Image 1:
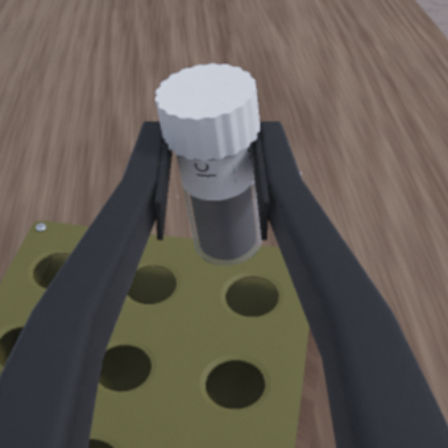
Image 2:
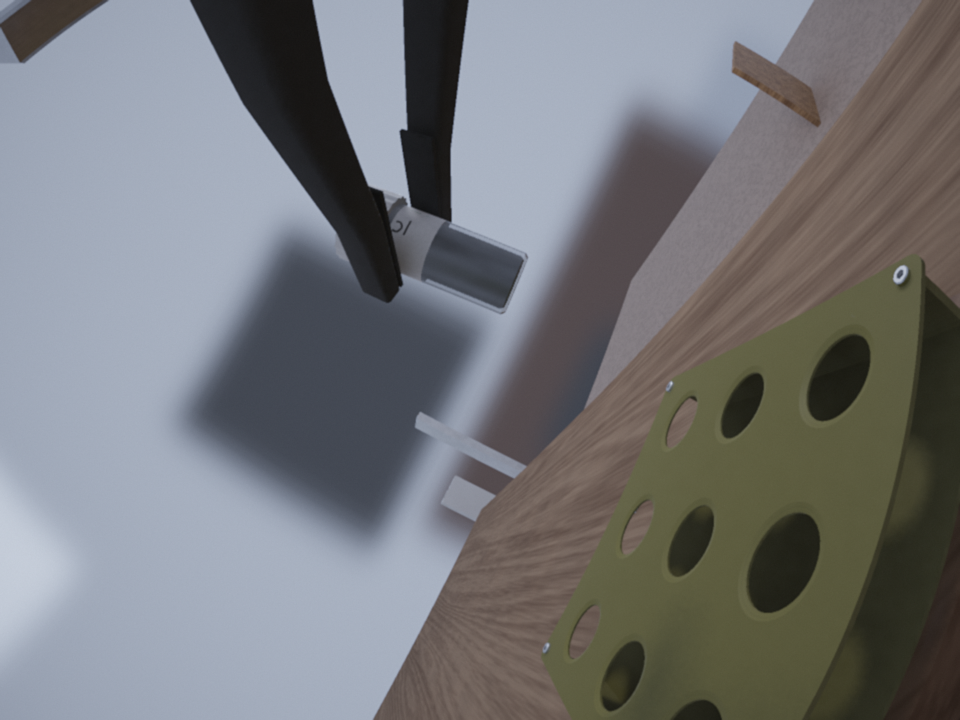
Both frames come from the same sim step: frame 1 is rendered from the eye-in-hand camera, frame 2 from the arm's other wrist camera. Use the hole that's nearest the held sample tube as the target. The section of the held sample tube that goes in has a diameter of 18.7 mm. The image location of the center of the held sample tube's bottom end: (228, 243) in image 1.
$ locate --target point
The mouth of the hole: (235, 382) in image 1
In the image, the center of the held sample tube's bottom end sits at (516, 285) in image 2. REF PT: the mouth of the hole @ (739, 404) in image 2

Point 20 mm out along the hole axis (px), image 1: (234, 352)
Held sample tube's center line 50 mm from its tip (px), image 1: (205, 92)
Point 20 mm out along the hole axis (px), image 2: (686, 374)
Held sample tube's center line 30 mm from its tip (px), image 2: (418, 245)
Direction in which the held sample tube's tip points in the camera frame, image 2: [0.92, 0.39, -0.03]
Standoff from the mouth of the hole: 75.2 mm
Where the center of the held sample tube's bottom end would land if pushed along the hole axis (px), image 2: (740, 404)
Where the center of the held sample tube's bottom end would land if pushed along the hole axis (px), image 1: (234, 384)

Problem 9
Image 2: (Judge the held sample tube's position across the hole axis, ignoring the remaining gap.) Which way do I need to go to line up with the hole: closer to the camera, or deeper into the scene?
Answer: Deeper into the scene.

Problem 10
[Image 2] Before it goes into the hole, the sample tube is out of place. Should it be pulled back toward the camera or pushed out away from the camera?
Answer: Pushed out

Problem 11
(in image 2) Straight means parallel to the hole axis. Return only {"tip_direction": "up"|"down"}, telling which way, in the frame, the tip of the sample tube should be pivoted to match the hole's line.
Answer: {"tip_direction": "down"}

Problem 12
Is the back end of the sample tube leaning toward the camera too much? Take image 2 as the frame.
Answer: Yes

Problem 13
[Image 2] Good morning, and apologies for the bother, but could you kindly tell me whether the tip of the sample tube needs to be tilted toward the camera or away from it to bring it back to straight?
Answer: Toward
